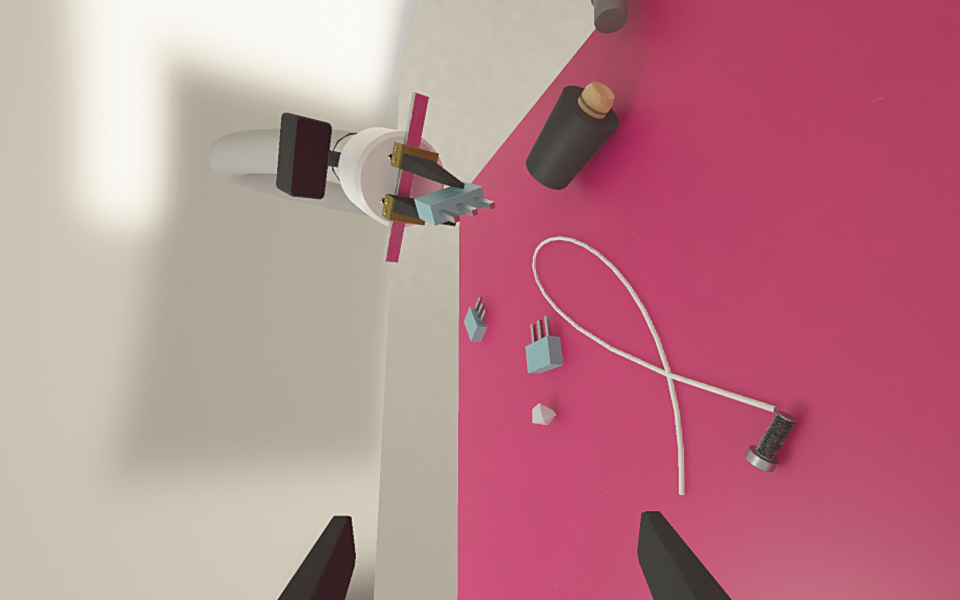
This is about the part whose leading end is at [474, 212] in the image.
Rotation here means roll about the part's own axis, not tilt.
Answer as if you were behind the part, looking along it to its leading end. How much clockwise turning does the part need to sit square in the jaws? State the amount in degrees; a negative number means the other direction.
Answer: -28
